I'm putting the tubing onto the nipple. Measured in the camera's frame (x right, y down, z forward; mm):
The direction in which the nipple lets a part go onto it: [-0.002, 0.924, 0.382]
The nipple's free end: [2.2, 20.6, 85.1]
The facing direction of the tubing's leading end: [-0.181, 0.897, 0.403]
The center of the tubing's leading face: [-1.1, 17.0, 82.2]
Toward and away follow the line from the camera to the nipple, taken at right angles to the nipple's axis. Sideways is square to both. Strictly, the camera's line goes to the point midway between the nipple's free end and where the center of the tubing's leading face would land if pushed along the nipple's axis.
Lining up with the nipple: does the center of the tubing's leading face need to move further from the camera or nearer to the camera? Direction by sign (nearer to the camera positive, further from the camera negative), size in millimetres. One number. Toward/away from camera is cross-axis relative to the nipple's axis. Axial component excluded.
-1.3

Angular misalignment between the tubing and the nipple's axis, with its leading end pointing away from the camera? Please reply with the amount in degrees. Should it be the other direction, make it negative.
2

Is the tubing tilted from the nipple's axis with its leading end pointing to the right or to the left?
Left

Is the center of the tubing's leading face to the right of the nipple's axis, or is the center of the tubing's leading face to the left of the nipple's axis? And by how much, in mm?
Left, 3.3 mm
